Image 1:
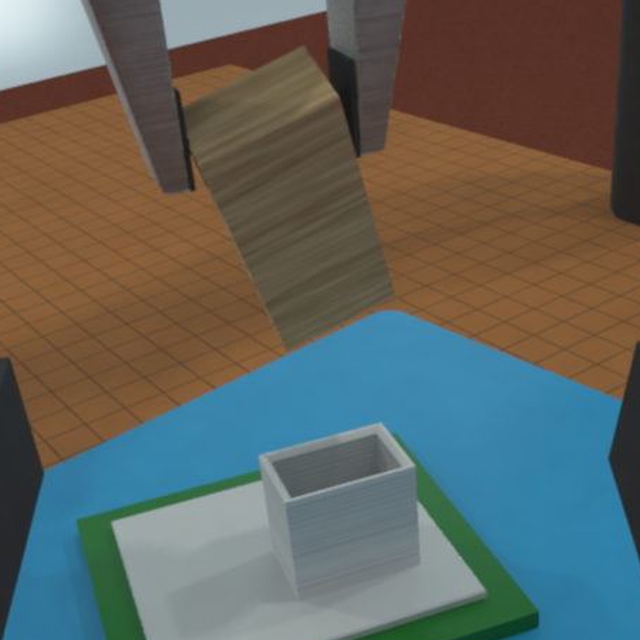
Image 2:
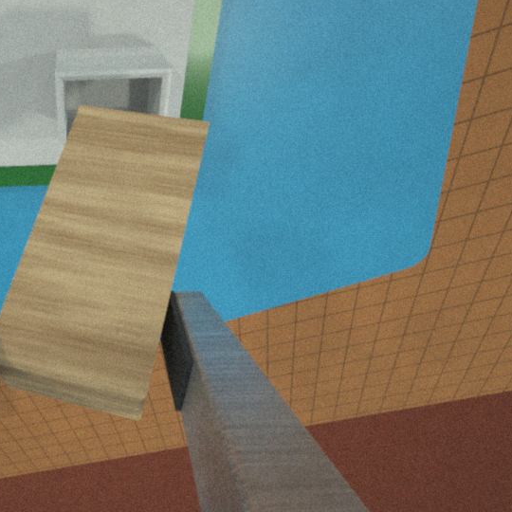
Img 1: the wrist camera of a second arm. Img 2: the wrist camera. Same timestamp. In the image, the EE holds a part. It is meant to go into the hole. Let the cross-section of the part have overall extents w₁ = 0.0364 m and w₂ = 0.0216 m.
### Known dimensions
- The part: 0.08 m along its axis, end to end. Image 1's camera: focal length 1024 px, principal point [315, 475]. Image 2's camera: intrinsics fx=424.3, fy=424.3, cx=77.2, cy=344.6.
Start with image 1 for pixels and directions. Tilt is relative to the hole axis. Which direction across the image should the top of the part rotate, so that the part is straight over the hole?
Right
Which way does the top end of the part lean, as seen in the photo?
Left
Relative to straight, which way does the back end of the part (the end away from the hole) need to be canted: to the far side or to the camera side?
Far side
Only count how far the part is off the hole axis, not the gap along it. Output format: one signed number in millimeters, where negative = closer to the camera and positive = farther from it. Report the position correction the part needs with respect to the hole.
-8.4
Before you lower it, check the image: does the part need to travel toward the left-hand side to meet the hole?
Yes
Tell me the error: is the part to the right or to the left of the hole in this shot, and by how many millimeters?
To the right, 2.6 millimeters
